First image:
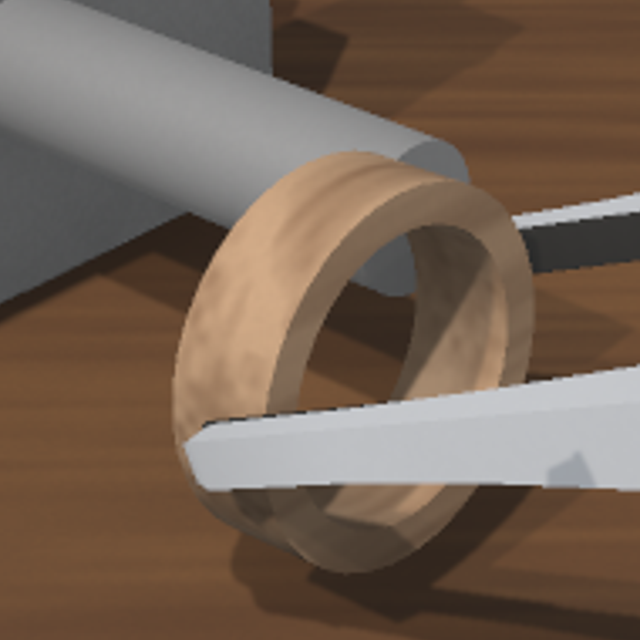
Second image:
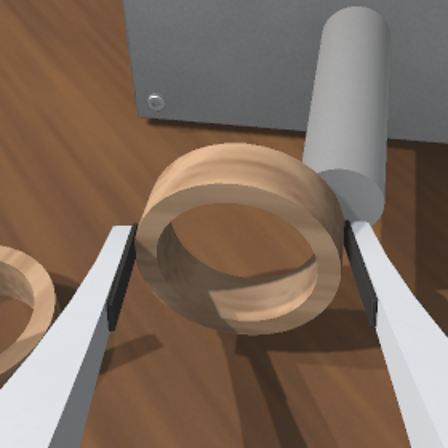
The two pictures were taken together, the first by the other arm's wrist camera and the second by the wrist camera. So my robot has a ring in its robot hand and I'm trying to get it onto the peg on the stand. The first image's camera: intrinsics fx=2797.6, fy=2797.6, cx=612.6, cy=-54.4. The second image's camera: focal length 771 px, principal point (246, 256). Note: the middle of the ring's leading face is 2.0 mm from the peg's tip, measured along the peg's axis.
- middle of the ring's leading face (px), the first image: (314, 341)
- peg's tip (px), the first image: (416, 218)
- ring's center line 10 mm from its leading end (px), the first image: (405, 377)
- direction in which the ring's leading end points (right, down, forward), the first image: [-0.79, -0.20, 0.58]
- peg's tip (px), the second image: (339, 203)
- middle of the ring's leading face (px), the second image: (245, 223)
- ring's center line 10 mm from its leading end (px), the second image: (236, 265)
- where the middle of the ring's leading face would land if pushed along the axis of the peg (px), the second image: (247, 215)
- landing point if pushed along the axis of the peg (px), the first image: (296, 333)
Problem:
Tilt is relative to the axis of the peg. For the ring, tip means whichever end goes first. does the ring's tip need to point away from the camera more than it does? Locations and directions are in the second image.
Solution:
no
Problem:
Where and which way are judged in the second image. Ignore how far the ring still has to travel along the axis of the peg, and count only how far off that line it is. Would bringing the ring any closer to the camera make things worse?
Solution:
No
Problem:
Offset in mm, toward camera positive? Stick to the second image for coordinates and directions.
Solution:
-5.8 mm
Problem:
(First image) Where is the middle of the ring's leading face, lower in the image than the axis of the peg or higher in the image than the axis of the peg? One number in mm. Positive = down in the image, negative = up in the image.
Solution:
12.7
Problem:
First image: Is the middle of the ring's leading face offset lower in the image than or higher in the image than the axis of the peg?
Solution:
lower
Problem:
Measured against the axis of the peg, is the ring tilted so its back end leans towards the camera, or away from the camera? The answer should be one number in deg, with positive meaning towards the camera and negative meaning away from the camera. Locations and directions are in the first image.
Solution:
1
